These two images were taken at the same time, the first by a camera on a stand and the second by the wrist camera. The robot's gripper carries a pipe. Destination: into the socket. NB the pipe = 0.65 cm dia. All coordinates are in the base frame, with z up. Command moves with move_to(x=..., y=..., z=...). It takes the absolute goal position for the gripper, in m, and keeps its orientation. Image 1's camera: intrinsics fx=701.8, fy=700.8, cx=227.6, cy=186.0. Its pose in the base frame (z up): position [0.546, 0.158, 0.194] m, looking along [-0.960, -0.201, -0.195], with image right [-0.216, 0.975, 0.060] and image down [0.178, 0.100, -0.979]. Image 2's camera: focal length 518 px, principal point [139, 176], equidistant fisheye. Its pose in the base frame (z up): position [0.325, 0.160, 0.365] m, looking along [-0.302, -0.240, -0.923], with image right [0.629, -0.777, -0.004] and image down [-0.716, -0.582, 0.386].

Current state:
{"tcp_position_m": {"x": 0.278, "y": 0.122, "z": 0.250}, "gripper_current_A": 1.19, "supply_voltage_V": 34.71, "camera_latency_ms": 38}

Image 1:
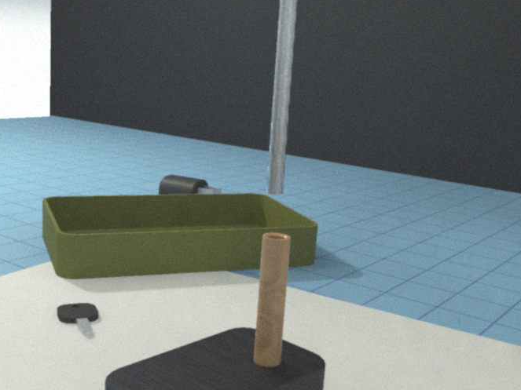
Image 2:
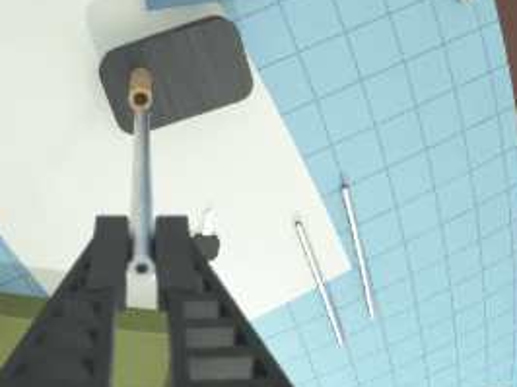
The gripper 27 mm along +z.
move_to(x=0.278, y=0.122, z=0.277)
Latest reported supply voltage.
34.71 V
